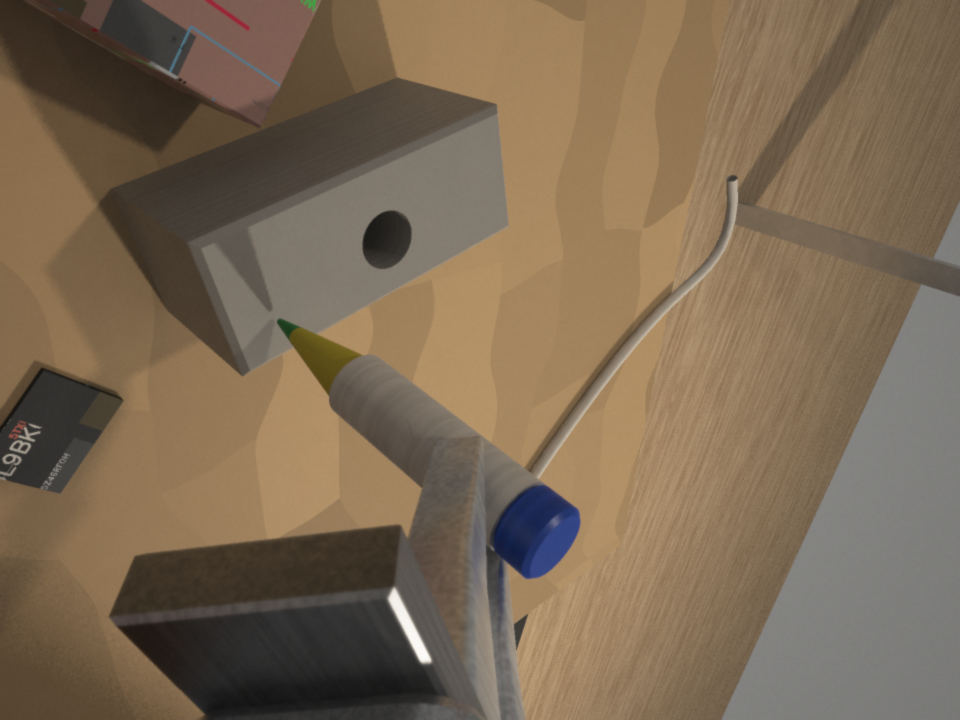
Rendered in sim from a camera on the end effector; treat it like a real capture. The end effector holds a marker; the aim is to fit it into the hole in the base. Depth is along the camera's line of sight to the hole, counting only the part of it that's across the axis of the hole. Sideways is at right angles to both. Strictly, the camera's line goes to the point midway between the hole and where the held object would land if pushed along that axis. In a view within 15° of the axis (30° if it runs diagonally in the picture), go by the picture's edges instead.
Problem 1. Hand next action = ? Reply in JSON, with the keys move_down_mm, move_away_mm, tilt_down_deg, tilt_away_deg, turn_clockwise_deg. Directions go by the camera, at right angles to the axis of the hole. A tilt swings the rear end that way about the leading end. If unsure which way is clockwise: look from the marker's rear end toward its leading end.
{"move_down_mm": -31.9, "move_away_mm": 18.0, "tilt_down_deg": -3, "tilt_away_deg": -6, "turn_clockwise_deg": 0}

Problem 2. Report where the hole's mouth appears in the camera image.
(387, 240)

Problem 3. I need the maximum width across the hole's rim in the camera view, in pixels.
61

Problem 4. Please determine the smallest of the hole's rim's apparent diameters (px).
46

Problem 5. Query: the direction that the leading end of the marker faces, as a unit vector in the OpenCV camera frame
[-0.69, -0.48, 0.54]

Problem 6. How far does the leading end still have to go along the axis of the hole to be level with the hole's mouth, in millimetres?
2.3 mm

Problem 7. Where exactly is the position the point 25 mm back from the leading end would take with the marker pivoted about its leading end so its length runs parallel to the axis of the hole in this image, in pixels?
(335, 362)

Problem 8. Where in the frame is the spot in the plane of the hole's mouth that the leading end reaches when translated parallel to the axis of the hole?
(274, 317)
